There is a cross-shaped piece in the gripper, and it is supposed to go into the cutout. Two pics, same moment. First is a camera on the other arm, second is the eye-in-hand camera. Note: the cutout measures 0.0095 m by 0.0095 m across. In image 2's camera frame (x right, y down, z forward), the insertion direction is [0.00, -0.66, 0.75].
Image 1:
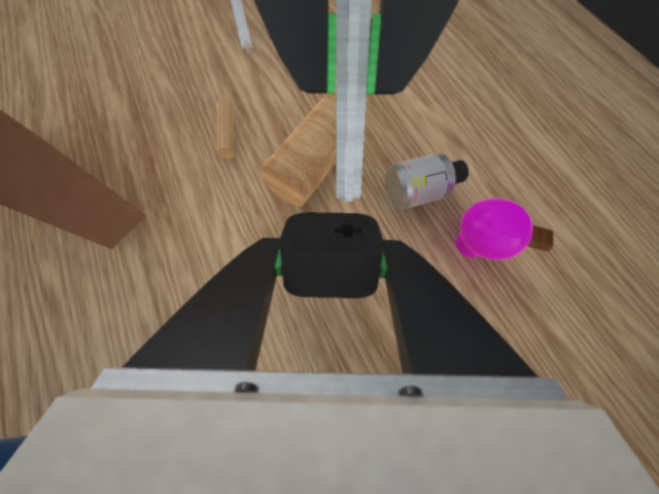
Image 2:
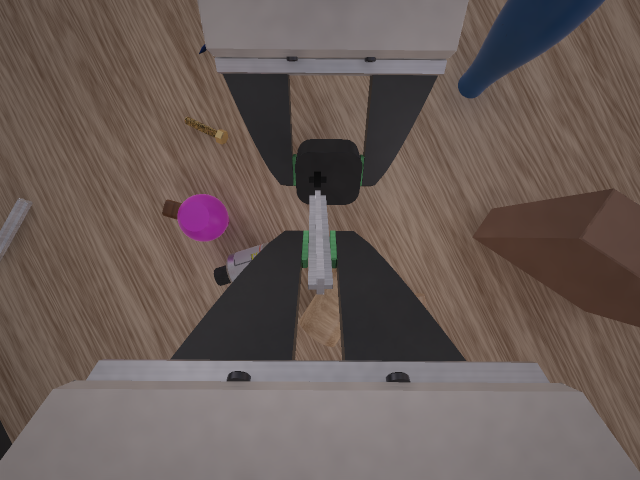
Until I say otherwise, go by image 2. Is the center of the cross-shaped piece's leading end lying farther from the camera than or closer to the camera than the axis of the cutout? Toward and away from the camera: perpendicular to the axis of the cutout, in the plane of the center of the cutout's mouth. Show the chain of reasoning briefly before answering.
Image 2: tip at (317, 197), cutout at (317, 179)
Image 1: tip at (348, 197), cutout at (347, 230)
Let g be the gap along the axis, d the offset away from image 2's camera, and s the offset to the right in image 2
s ≈ 0.3 mm
In image 2 it looks 9.0 mm out along the axis: 0.46 g + 0.89 d = 9.0
In image 1 it looks 11.8 mm out along the axis: 0.89 g + 0.46 d - 0.02 s = 11.8
Solving: g = 11.0 mm, d = 4.4 mm
Answer: Farther
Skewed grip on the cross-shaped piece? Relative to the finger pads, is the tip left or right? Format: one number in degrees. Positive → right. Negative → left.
-1
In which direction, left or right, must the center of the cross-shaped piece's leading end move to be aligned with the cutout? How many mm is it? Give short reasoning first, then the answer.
Tip at (317, 197), cutout at (317, 179)
Gap along the axis ≈ 10.9 mm
Pushed straight in, it lands at (317, 187)
Its miss has a component of 0.5 px right
Scale that way ≈ 1.83 px/mm
Offset = 0.5 / 1.83 = 0.3 mm
Answer: Left, 0.3 mm
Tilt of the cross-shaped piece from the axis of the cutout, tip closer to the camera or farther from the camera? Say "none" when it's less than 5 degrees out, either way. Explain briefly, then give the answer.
If it were straight, the cross-shaped piece would be seen about 31° from end-on
It's seen about 30° from end-on
Its tail end leans 31 - 30 = 1° closer to the camera, so its tip points farther from the camera
Answer: none
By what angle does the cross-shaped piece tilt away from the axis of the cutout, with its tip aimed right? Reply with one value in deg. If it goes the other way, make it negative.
-1
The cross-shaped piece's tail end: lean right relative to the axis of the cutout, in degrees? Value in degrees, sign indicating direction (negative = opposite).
1
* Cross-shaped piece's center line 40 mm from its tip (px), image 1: (352, 55)
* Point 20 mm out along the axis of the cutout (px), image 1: (350, 174)
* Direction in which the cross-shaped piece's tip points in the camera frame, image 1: [0.01, 0.84, 0.54]
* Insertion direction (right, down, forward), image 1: [-0.01, 0.86, 0.52]
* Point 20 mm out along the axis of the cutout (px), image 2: (317, 199)
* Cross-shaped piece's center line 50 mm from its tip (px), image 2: (319, 267)
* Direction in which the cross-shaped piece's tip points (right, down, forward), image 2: [-0.02, -0.64, 0.77]
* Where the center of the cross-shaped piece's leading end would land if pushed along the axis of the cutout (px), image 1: (346, 225)
